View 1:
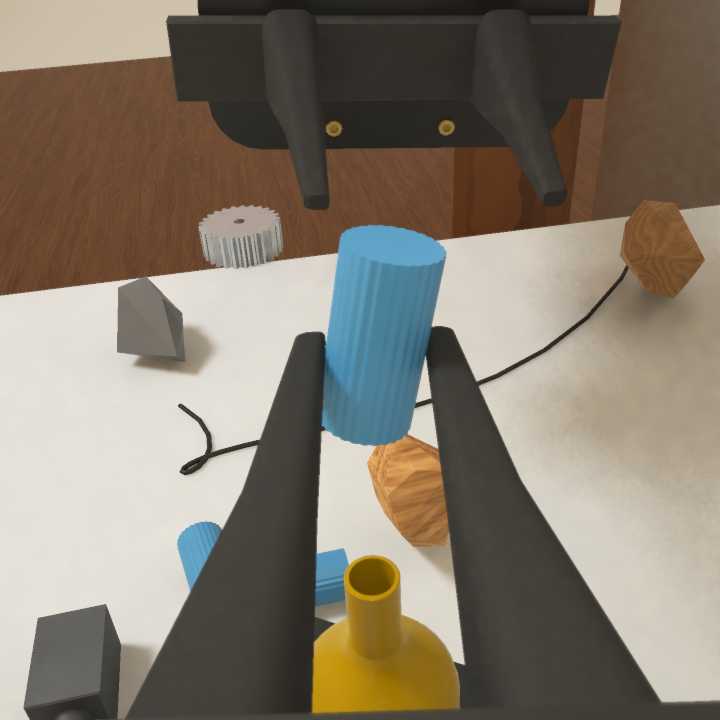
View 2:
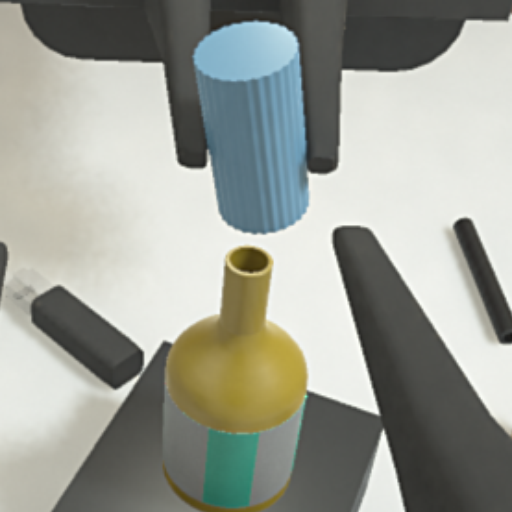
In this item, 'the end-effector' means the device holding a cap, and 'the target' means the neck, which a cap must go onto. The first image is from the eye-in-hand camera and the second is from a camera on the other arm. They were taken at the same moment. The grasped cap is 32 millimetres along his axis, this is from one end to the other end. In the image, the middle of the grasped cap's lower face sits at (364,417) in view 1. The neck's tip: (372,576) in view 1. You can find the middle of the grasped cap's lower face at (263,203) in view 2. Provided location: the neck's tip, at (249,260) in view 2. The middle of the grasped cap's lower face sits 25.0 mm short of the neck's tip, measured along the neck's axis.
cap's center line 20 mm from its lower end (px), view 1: (381,314)
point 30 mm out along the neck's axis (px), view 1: (364,447)
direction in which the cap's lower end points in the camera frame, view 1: [-0.13, 0.86, 0.49]
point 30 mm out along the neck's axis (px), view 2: (262,137)
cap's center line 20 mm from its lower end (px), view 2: (252,112)
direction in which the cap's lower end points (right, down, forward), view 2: [0.18, 0.69, 0.70]
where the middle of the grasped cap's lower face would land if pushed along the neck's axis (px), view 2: (251,305)
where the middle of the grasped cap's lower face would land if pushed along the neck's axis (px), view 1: (369,519)
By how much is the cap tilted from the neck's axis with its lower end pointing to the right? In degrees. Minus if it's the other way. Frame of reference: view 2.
10
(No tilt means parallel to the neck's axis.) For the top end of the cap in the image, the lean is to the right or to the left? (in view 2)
left
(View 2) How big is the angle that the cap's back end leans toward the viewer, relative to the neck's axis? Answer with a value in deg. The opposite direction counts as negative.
6
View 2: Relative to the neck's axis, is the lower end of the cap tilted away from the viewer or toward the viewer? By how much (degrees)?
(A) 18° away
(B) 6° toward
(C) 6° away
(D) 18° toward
C
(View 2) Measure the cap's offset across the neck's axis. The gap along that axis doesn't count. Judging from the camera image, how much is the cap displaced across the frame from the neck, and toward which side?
1.5 mm toward the right
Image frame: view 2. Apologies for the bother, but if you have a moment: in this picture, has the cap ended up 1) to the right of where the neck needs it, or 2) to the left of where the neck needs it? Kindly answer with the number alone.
1
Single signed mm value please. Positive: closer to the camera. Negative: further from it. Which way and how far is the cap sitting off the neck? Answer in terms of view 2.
13.5
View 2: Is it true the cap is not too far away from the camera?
Yes
